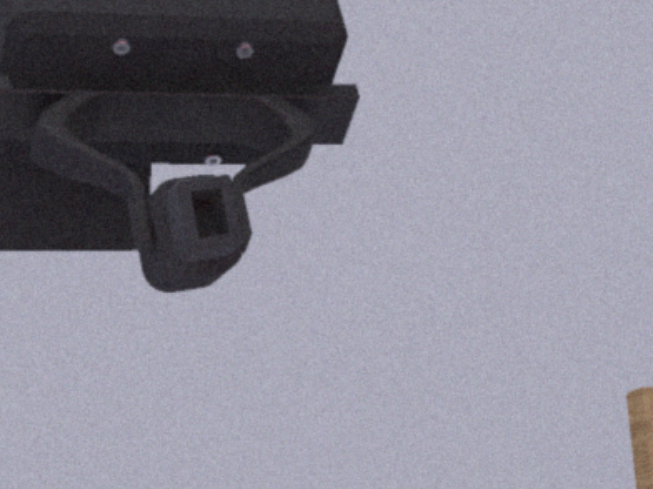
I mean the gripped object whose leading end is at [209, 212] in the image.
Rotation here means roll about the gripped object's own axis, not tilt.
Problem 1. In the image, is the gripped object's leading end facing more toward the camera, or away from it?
Toward

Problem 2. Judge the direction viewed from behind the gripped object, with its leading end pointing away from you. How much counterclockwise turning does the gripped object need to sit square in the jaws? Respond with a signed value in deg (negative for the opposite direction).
8

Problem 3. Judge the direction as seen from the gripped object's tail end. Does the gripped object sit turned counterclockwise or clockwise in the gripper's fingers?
Clockwise
